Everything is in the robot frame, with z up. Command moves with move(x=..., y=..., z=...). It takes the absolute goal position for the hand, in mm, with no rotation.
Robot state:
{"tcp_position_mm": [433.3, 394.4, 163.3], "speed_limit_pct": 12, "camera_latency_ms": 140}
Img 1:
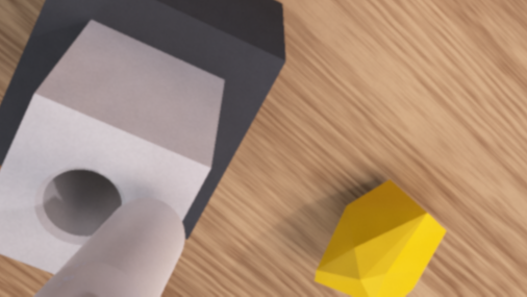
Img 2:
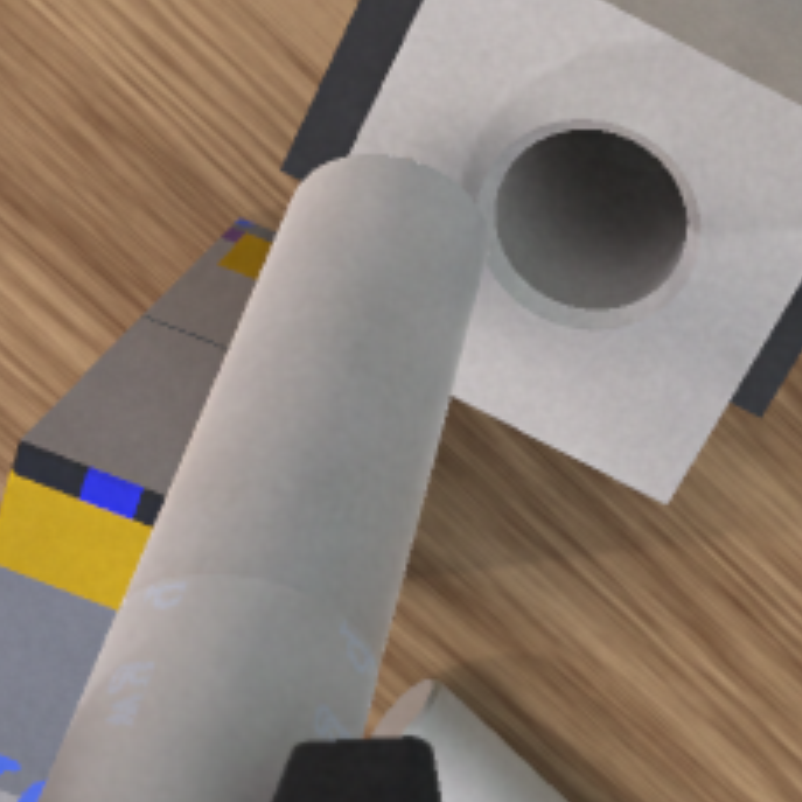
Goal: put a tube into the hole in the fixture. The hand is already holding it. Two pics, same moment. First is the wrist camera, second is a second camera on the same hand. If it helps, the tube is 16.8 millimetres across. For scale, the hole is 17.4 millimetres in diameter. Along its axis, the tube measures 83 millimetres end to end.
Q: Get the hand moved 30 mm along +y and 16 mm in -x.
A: move(x=417.3, y=424.4, z=163.3)
